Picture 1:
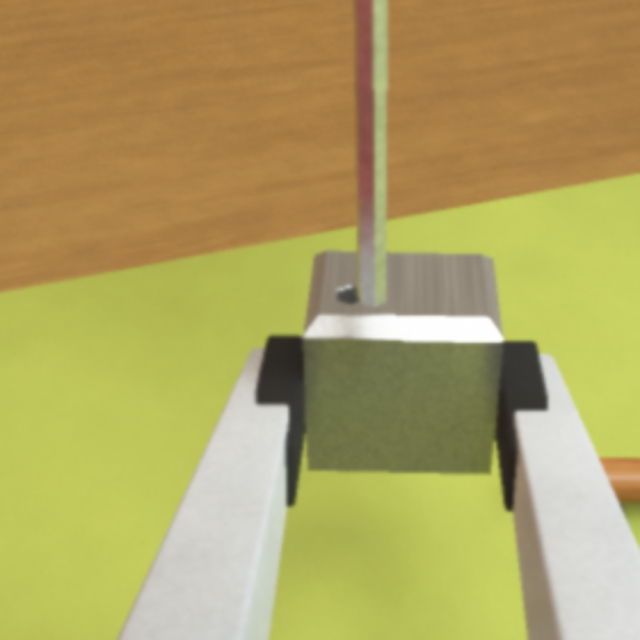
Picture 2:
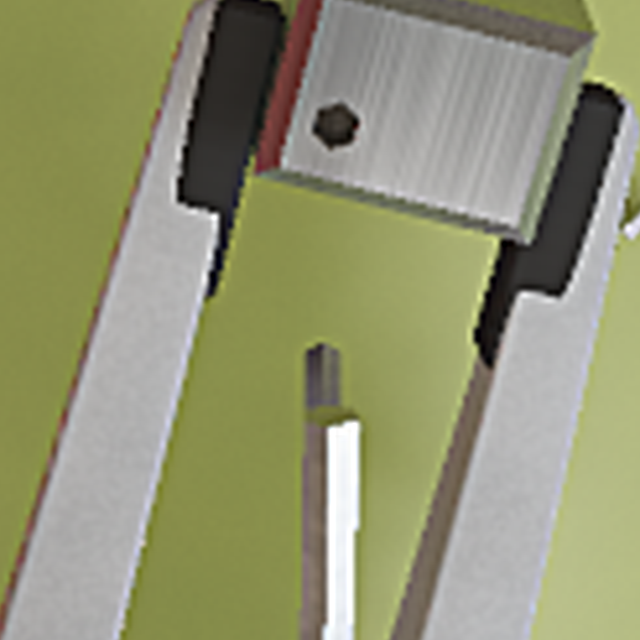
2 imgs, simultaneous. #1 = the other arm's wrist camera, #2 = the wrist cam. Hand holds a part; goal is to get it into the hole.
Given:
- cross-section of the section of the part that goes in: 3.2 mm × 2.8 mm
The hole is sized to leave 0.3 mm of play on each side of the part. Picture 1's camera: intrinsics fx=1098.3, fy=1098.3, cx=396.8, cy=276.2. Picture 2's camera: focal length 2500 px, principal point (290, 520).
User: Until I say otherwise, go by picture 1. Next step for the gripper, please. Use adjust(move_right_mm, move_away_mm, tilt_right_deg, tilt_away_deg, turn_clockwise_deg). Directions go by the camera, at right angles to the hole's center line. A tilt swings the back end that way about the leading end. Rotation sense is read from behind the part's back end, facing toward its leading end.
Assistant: adjust(-2.4, 16.1, 1, -1, 14)

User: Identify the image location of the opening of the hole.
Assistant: (350, 295)

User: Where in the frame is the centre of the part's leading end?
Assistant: (371, 299)

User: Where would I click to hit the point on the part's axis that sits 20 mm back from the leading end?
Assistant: (370, 127)

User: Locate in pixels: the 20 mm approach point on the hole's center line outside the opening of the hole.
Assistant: (350, 149)

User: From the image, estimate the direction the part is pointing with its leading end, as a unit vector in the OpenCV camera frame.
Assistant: [-0.01, 0.85, 0.53]

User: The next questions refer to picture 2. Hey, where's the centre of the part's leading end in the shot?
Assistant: (322, 359)

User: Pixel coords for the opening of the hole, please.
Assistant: (335, 126)

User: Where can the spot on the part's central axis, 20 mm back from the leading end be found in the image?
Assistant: (322, 459)

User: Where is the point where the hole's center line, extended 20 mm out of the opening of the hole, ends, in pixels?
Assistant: (339, 208)

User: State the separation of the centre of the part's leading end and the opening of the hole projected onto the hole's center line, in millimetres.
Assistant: 10.3

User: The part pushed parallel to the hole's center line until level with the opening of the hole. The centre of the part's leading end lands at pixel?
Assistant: (321, 311)

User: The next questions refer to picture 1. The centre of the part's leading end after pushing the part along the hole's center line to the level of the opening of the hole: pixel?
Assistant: (371, 375)

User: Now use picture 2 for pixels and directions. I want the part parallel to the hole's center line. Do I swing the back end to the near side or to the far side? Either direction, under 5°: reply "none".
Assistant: none
